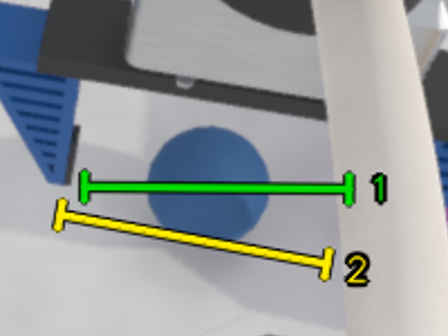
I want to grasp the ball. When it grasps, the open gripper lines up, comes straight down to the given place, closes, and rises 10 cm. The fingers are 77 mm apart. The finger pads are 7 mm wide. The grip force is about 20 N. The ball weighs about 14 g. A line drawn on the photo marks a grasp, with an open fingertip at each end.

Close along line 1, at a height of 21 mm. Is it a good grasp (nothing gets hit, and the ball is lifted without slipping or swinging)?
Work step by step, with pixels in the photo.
Open fingertips: (84, 186) and (349, 189)
Way in: clear.
The fingers overlap it by 15 mm from their tips.
Width at the pads: 34 mm
Once gripped, the pads press on it about 10° from head-on.
Weight: about 14 g
Center of mass: (207, 186), 3 mm horizontally from the middle of where it's gripped
The pads can hold that.
Answer: Yes.
